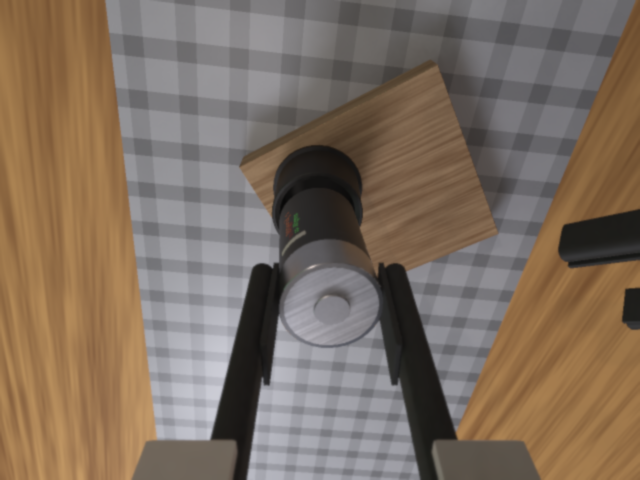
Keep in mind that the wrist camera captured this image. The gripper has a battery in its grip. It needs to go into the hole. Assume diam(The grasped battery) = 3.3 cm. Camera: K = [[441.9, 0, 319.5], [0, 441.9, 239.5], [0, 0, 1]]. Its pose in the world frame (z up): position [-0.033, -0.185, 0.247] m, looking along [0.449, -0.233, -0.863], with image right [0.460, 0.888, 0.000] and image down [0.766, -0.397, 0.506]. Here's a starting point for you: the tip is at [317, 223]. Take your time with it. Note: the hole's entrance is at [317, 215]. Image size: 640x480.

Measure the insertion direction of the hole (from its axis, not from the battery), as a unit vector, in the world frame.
[0.00, 0.00, -1.00]
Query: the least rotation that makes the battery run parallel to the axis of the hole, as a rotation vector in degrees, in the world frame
[5, 0, 0]
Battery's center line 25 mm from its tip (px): [322, 251]
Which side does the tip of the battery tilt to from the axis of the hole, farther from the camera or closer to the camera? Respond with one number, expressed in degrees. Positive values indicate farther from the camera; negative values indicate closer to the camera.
2
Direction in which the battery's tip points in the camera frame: [-0.08, -0.47, 0.88]
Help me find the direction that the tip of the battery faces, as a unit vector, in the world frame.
[0.00, -0.09, -1.00]
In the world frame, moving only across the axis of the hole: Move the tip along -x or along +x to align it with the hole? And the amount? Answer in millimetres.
1.4 mm +x
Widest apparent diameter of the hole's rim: 76 px
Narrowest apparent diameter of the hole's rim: 68 px
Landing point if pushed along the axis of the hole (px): [317, 212]
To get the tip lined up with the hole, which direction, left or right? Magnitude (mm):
0.1 mm left
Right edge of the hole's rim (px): [355, 215]
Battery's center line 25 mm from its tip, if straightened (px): [317, 253]
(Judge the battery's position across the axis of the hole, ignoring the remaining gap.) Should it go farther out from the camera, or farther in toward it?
Farther out from the camera, 1.6 mm.
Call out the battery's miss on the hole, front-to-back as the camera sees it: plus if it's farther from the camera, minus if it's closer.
-1.6 mm
